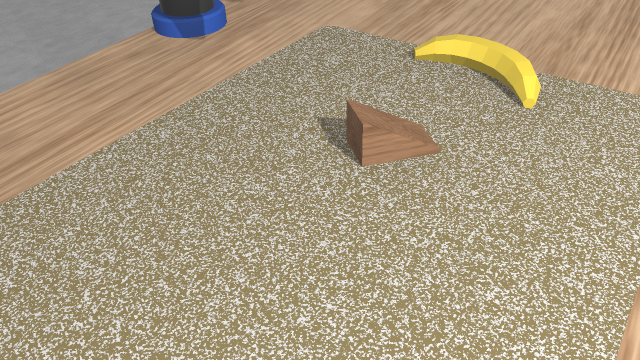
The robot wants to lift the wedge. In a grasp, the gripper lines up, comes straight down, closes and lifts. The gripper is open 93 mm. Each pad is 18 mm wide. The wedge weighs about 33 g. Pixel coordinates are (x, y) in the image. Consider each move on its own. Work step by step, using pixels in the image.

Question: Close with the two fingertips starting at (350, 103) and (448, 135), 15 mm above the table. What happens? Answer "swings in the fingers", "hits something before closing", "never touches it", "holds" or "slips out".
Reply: Way in: clear.
The fingers overlap it by 8 mm from their tips.
They meet a corner or a slope.
That's too steep for friction to hold.
Answer: slips out

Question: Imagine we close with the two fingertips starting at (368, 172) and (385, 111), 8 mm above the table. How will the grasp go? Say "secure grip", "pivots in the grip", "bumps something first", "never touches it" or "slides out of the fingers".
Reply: Way in: clear.
The fingers overlap it by 30 mm from their tips.
Width at the pads: 54 mm
Once gripped, the pads press on it about 5° from head-on.
Weight: about 33 g
Center of mass: (382, 134), 6 mm horizontally from the middle of where it's gripped
The pads can hold that.
Answer: secure grip
